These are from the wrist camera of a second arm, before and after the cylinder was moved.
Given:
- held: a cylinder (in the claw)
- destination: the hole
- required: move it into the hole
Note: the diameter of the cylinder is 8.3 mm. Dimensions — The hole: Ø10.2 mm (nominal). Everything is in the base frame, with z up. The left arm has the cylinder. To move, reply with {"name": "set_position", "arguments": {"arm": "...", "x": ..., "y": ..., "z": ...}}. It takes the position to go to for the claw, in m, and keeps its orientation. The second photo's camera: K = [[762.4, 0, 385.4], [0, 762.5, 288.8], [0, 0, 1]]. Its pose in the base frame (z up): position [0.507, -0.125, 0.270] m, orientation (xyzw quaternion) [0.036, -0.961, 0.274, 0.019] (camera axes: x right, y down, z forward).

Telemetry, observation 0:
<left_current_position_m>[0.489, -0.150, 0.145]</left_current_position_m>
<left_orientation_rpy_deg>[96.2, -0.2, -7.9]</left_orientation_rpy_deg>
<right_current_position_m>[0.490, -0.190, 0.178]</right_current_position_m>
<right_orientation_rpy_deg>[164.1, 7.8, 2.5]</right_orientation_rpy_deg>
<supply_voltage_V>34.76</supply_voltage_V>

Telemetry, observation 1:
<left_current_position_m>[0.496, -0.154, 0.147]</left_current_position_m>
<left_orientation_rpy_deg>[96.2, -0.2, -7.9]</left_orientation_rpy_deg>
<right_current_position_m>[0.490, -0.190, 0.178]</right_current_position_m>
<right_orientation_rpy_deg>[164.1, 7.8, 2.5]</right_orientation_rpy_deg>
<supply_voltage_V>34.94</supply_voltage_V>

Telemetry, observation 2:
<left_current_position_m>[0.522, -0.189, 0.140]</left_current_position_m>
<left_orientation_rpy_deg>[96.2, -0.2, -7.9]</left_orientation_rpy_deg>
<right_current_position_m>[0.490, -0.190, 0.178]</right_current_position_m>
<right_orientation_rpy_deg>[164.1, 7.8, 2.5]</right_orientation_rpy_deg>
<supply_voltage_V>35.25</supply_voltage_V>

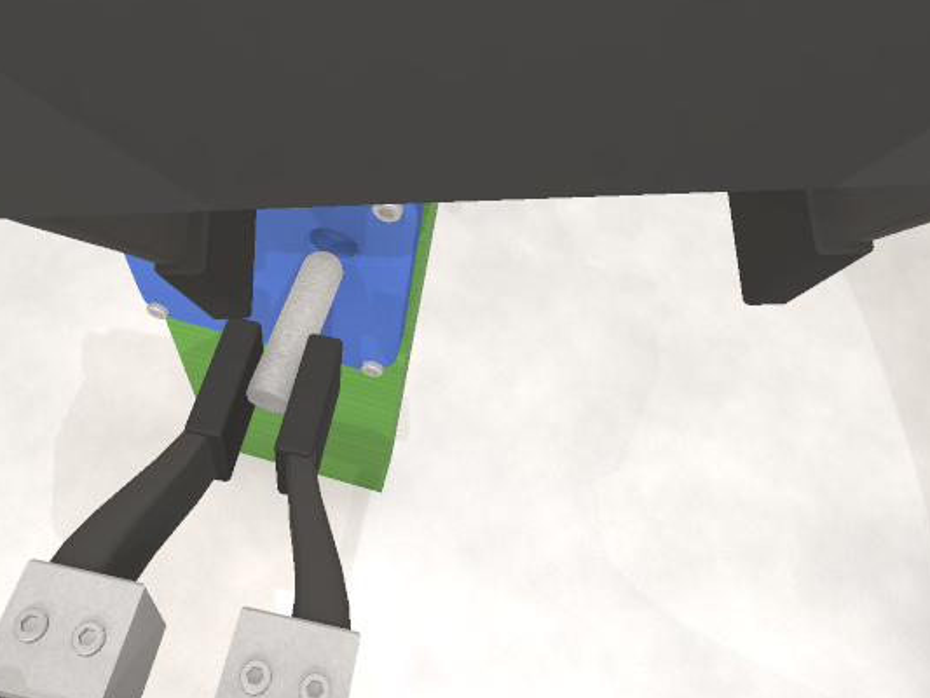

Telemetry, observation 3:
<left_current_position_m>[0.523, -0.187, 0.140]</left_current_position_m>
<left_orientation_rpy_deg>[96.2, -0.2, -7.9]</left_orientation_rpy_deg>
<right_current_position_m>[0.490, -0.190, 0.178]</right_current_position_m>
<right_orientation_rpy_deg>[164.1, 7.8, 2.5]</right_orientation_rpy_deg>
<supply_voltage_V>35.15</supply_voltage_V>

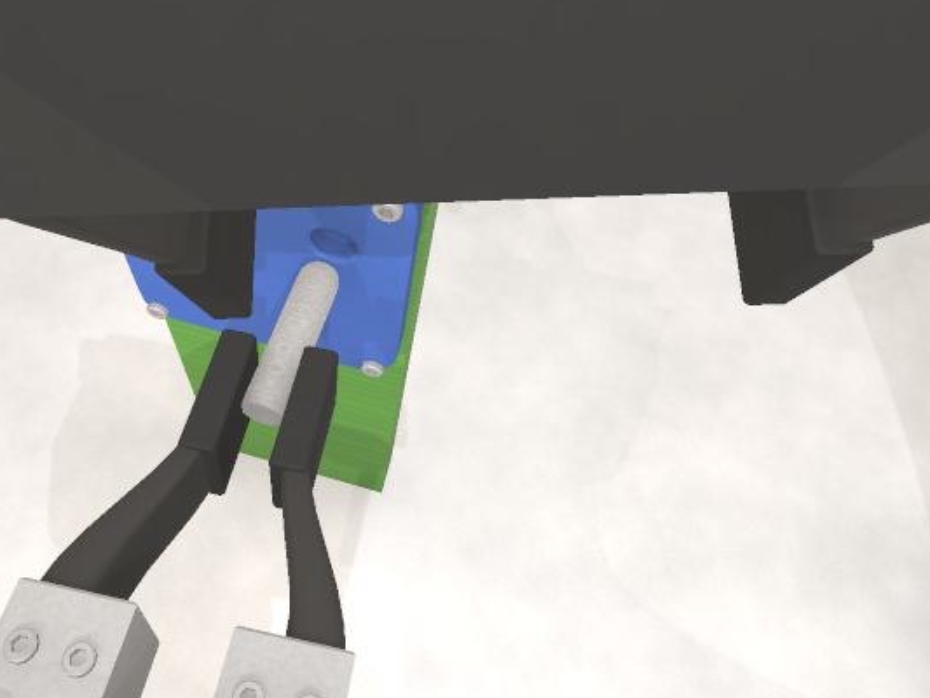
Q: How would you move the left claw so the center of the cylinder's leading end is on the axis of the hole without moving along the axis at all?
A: {"name": "set_position", "arguments": {"arm": "left", "x": 0.523, "y": -0.187, "z": 0.140}}

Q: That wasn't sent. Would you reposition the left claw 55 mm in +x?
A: {"name": "set_position", "arguments": {"arm": "left", "x": 0.578, "y": -0.187, "z": 0.140}}
